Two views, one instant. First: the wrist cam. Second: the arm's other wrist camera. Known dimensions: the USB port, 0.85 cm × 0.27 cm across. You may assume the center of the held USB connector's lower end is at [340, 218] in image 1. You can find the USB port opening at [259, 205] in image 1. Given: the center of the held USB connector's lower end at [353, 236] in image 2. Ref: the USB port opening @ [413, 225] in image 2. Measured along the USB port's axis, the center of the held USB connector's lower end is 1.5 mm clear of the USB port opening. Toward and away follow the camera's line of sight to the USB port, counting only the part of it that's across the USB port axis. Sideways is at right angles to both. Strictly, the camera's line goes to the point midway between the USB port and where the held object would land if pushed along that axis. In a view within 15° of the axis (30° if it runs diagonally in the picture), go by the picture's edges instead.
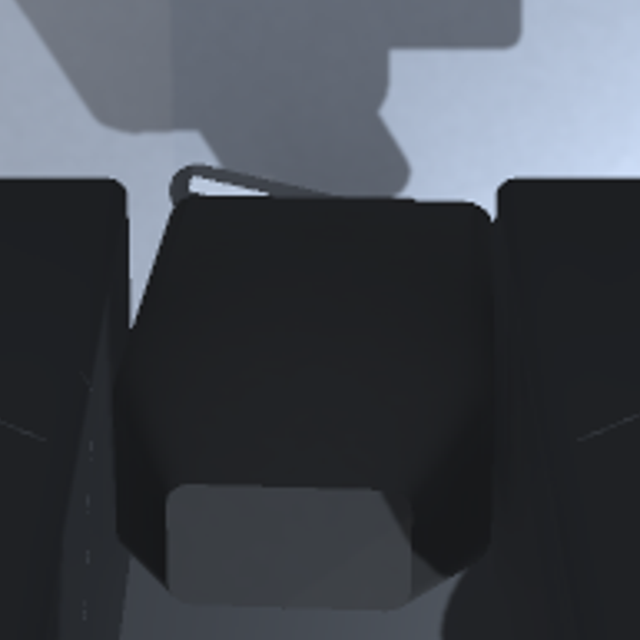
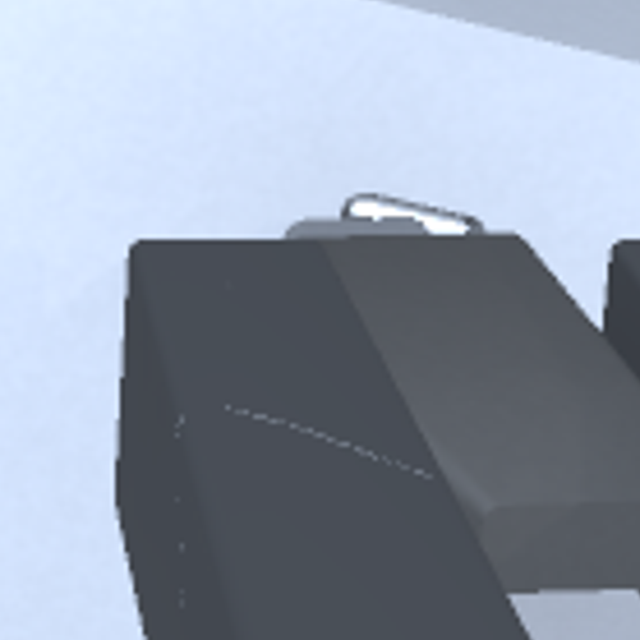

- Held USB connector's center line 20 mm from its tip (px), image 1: [311, 403]
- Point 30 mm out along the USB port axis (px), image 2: [584, 501]
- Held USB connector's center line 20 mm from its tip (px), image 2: [478, 417]
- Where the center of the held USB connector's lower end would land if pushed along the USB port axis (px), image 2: [347, 225]
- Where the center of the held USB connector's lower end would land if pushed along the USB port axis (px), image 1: [340, 207]
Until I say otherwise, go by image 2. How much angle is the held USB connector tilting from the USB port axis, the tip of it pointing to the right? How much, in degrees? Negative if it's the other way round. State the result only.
-3
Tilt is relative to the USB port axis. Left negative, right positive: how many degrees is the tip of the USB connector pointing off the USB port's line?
-3°
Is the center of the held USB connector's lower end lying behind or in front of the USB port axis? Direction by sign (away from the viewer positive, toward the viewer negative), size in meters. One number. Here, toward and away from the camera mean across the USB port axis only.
-0.0020
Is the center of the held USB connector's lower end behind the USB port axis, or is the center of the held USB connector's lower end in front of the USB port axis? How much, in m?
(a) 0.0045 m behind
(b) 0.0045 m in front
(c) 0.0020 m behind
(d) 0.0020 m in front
d
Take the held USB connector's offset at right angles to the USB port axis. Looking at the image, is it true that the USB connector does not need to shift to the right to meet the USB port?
No
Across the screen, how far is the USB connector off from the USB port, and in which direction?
3.1 mm to the left
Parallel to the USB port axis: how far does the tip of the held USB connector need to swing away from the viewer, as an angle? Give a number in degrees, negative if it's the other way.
3
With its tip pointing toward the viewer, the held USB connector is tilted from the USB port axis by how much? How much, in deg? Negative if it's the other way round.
3
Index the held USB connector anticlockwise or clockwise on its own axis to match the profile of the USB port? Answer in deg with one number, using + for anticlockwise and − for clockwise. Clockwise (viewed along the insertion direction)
-14
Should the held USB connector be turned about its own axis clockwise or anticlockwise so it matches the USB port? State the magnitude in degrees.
14° clockwise
